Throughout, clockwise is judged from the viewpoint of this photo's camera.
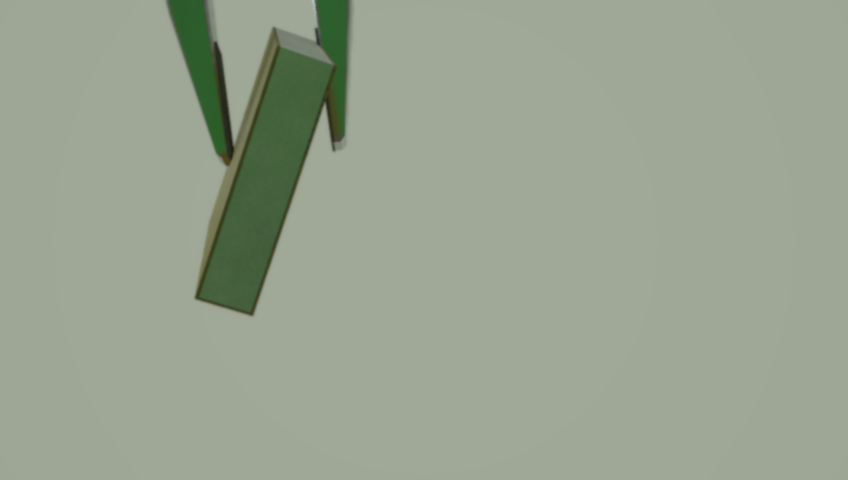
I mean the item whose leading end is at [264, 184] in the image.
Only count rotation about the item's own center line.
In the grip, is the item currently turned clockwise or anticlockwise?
clockwise
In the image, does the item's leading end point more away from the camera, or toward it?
toward
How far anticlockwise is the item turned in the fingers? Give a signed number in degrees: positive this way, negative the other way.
-27
